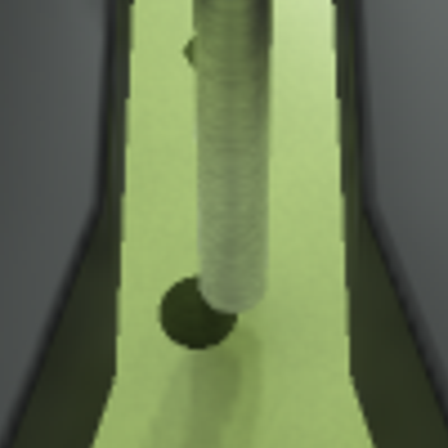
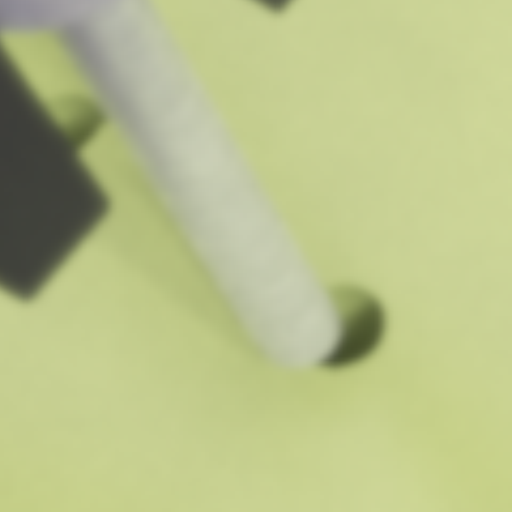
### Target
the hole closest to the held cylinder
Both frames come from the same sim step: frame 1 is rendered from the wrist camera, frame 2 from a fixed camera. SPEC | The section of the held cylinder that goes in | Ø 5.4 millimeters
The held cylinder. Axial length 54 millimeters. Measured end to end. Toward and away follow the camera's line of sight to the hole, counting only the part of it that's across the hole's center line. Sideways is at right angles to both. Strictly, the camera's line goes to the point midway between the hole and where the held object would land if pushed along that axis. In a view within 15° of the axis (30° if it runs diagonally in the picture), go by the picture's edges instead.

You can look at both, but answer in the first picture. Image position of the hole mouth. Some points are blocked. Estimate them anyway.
(198, 312)

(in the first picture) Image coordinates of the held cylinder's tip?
(233, 281)

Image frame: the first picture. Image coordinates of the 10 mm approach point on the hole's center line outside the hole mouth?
(193, 242)

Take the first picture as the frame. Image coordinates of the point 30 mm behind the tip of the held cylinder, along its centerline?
(233, 47)

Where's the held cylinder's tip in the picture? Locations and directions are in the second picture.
(298, 330)

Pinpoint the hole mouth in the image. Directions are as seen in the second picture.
(339, 325)

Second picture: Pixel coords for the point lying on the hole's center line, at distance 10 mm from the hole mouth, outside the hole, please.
(296, 248)

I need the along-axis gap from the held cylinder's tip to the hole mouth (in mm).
4 mm

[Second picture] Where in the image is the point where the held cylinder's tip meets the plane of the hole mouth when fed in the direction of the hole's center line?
(315, 359)

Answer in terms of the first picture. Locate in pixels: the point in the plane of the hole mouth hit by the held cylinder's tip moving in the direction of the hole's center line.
(234, 308)

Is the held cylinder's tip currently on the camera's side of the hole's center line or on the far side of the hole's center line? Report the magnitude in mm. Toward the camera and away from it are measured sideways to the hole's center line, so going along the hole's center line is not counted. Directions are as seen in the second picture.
Camera's side, 1 mm

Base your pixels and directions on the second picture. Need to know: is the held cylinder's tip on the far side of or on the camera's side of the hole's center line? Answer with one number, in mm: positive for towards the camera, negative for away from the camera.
1
